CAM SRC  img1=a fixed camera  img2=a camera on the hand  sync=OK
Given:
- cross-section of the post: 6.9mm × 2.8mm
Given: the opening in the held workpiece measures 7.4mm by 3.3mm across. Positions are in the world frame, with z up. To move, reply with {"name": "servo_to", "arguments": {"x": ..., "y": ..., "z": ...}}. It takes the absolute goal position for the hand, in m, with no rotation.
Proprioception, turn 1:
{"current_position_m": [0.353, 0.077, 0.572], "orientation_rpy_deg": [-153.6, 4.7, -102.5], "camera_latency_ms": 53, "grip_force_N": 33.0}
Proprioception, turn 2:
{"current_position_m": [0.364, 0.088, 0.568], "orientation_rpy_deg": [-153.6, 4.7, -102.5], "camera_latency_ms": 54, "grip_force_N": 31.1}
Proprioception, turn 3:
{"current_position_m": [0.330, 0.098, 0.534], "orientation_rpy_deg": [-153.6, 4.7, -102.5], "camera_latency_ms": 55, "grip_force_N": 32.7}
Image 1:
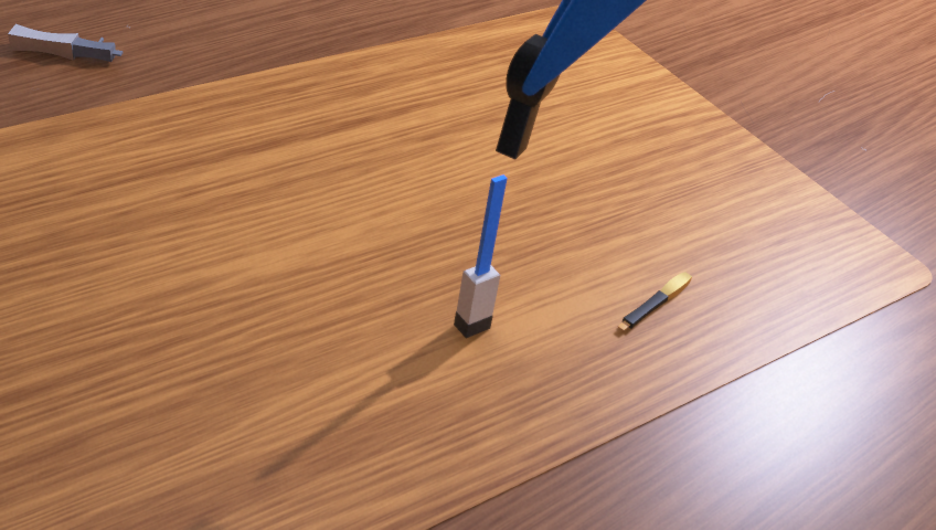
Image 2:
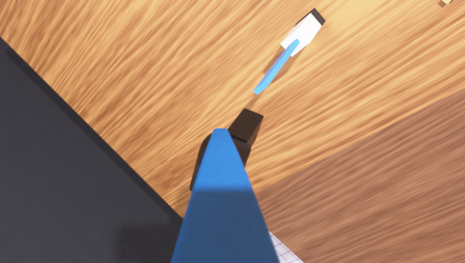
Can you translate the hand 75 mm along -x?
{"name": "servo_to", "arguments": {"x": 0.255, "y": 0.098, "z": 0.534}}
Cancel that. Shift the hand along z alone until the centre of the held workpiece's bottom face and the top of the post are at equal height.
{"name": "servo_to", "arguments": {"x": 0.330, "y": 0.098, "z": 0.513}}
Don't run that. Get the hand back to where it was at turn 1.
{"name": "servo_to", "arguments": {"x": 0.353, "y": 0.077, "z": 0.572}}
